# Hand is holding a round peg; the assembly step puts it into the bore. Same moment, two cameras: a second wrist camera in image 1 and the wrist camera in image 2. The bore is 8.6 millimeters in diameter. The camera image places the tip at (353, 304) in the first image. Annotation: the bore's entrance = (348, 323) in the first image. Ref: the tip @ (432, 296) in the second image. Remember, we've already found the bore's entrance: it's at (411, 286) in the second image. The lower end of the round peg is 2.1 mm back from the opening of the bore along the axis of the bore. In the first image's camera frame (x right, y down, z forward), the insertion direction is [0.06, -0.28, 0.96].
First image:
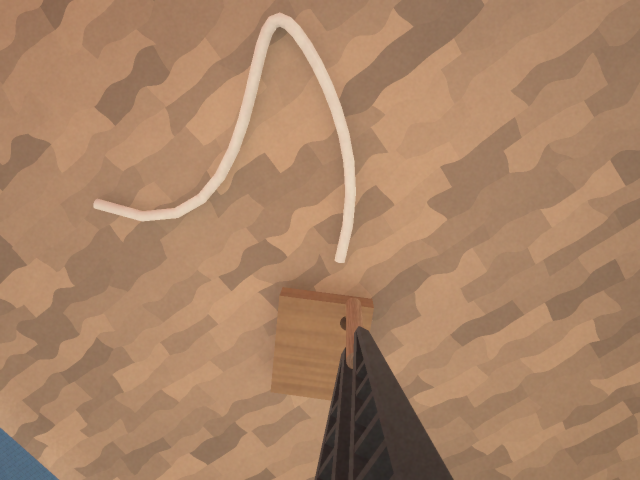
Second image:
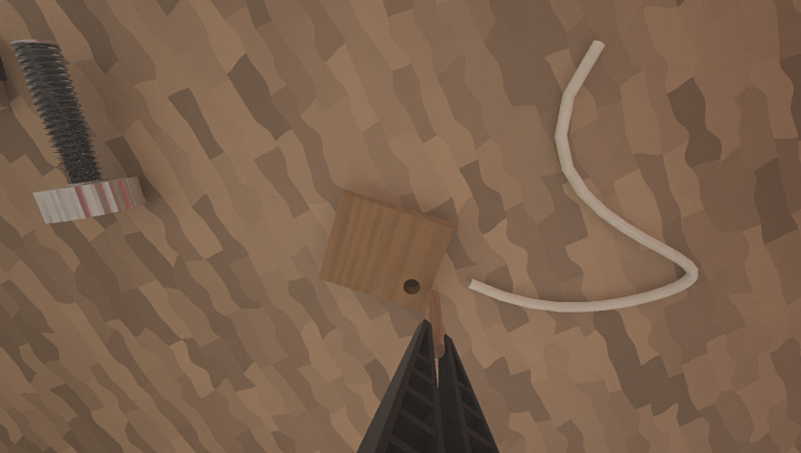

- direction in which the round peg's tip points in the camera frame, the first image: [0.06, -0.28, 0.96]
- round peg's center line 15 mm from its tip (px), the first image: (354, 319)
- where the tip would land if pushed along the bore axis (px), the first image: (353, 302)
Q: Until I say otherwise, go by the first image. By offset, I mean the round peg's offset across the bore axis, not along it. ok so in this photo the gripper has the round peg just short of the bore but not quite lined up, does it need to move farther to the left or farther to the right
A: farther to the left
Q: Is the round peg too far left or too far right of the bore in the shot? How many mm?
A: Right, 2.6 mm
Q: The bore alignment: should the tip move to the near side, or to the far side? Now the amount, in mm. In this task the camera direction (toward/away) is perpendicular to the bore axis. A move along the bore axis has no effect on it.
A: 11.0 mm to the far side
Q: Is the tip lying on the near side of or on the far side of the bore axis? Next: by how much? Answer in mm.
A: 11.0 mm to the near side
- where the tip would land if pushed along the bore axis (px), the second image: (432, 294)
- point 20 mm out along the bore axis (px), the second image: (410, 305)
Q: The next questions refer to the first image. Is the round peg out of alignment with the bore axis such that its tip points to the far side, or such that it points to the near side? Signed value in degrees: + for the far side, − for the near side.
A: 0
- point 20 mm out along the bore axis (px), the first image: (349, 345)
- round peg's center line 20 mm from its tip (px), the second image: (433, 316)
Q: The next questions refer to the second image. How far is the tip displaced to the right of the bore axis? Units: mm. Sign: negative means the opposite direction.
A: 10.5
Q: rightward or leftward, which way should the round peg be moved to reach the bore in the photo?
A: leftward
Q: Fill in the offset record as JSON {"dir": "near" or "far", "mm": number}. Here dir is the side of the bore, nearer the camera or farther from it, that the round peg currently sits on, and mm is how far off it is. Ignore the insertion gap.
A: {"dir": "far", "mm": 4.1}
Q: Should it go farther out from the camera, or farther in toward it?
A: Farther in toward the camera, 4.1 mm.
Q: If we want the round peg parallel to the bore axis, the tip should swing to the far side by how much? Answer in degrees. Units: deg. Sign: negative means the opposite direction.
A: 0
